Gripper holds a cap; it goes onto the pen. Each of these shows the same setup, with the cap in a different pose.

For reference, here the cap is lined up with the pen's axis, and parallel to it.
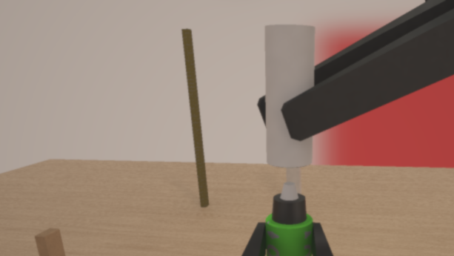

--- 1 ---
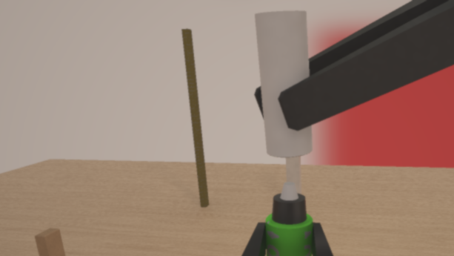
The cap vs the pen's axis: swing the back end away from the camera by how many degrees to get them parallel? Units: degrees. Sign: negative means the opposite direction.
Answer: 3
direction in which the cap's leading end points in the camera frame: [0.05, 0.94, 0.35]

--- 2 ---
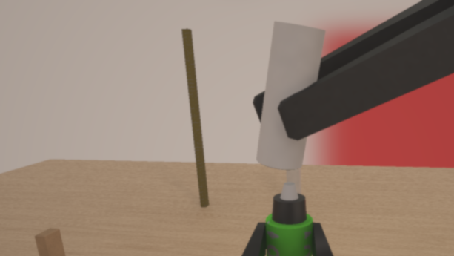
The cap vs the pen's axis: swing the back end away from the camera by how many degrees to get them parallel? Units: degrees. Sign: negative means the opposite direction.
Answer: 3
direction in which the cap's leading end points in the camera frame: [-0.17, 0.93, 0.34]

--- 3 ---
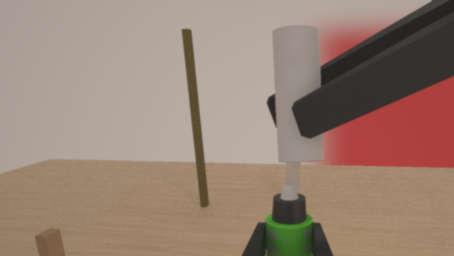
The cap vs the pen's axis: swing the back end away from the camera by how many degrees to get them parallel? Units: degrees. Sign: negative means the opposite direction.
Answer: -10
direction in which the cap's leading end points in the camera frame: [0.04, 0.99, 0.13]

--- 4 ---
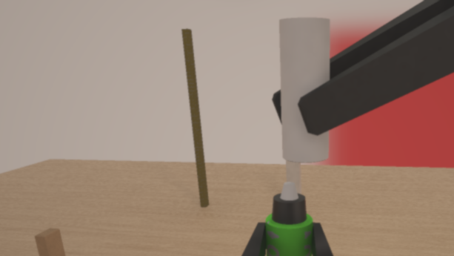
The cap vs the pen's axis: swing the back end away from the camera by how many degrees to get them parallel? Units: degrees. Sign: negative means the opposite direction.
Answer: 0
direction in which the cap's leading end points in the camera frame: [0.01, 0.95, 0.31]
